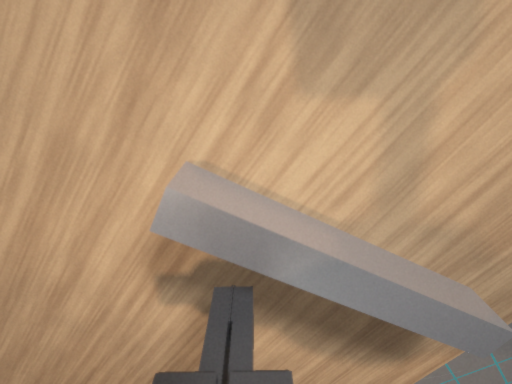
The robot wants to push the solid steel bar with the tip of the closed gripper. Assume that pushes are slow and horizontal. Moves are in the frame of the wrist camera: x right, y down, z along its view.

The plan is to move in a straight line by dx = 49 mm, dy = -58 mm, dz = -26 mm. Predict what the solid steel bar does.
It slides, and turns clockwise by about 45° (seen from above).

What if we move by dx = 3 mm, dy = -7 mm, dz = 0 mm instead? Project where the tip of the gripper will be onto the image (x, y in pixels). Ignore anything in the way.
[242, 282]

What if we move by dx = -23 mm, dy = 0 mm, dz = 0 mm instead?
[180, 300]

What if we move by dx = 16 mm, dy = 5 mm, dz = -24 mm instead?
[276, 346]
